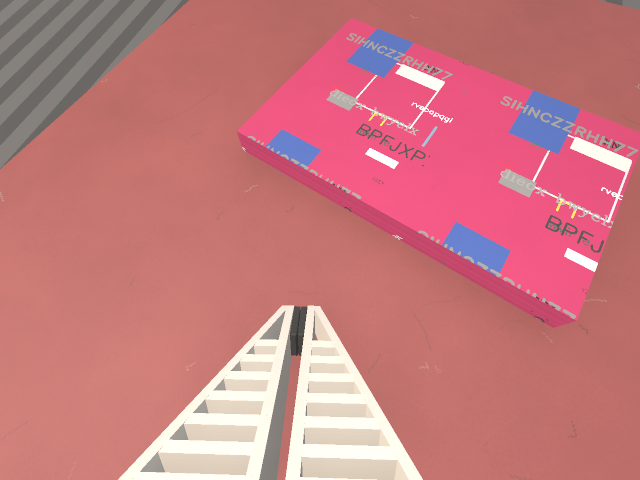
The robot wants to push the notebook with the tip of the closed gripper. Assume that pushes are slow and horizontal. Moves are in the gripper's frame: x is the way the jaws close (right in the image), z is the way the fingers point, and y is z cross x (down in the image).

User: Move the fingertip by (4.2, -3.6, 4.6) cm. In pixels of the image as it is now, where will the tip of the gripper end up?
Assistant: (406, 180)

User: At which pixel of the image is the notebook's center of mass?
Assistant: (432, 142)

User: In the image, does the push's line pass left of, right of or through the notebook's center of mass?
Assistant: Through it

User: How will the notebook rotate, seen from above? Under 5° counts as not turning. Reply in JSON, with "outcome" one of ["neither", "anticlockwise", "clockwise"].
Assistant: {"outcome": "neither"}

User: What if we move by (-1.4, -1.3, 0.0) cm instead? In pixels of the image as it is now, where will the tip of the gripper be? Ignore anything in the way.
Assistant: (259, 284)

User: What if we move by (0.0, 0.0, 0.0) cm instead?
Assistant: (301, 316)

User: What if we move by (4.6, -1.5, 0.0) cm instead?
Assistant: (439, 282)

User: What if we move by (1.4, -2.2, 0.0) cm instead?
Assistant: (343, 263)

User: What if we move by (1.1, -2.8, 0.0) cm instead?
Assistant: (334, 246)
